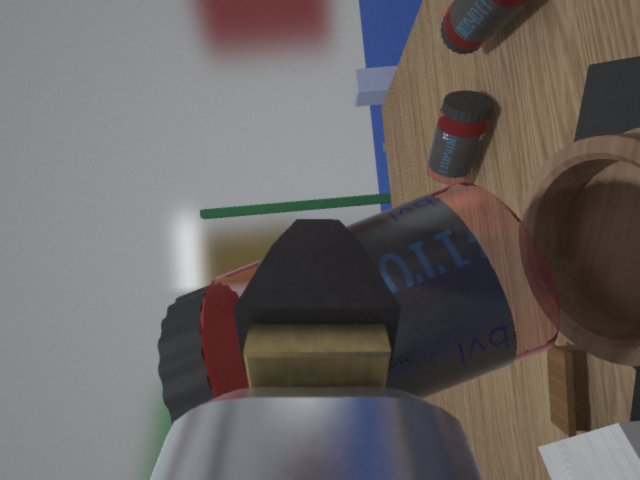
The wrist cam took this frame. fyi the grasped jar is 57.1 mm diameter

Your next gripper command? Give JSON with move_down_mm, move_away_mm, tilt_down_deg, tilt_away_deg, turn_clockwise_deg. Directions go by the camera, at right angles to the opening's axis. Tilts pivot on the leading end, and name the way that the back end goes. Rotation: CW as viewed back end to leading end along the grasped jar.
{"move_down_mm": -1.5, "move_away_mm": 1.6, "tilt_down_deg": -16, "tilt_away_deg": -3, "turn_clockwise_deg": 0}
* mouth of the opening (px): x=586, y=249
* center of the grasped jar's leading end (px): x=493, y=262
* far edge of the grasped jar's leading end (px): x=462, y=263
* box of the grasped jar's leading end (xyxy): [450, 185, 560, 342]
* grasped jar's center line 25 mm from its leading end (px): x=422, y=290
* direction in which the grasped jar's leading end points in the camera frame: [0.93, -0.37, -0.01]
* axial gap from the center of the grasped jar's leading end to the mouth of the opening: 32.1 mm
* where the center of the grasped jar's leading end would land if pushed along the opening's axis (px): x=591, y=253
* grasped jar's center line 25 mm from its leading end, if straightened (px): x=417, y=268
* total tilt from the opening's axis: 17°
